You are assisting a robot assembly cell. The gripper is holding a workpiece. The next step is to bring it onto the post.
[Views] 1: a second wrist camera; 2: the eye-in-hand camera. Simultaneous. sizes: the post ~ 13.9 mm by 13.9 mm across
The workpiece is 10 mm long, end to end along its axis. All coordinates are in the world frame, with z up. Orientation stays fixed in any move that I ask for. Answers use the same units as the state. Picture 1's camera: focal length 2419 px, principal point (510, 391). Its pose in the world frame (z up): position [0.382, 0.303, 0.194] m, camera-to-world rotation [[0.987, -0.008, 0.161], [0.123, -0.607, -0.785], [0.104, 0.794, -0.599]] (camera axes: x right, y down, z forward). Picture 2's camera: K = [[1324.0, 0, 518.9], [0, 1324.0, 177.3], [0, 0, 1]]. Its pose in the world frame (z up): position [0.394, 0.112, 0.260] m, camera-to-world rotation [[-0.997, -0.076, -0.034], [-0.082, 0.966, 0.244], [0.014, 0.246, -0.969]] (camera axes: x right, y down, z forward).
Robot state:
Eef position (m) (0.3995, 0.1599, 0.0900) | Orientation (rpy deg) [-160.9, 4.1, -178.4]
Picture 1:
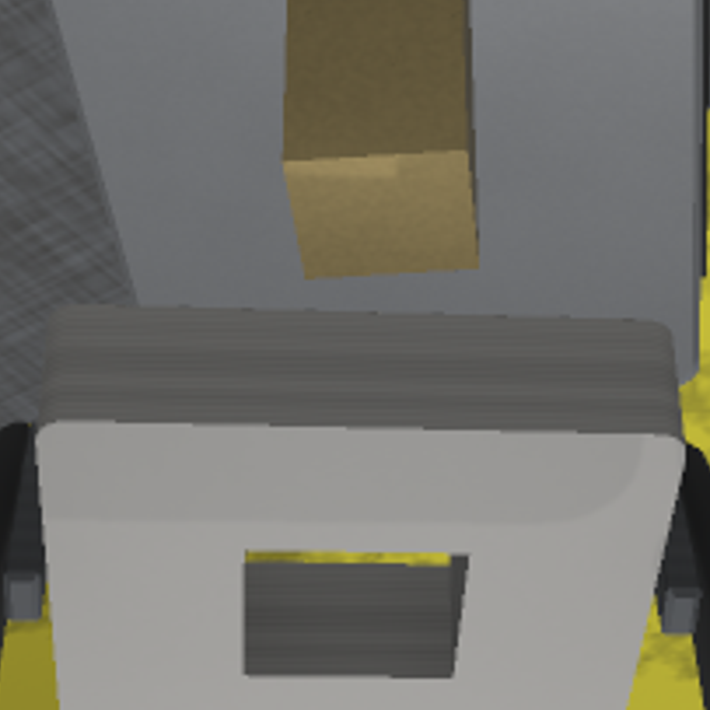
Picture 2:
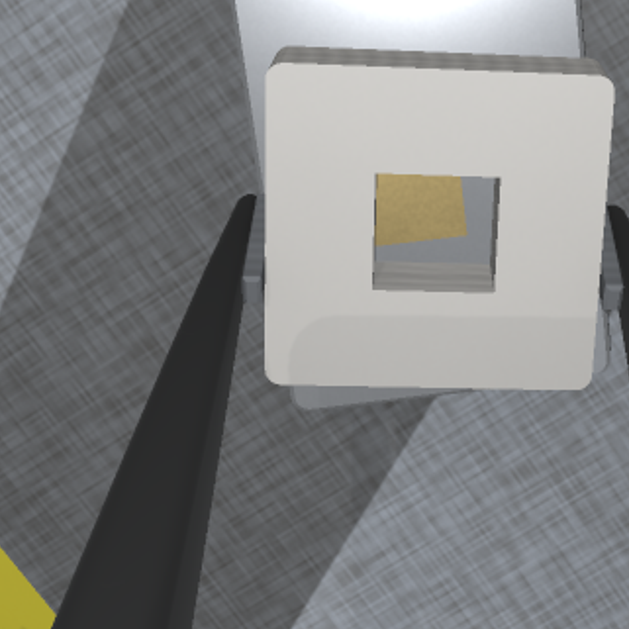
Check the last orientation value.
[-160.9, 4.1, -178.4]
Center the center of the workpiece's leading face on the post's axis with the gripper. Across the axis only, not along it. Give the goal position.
(0.4015, 0.1645, 0.0902)
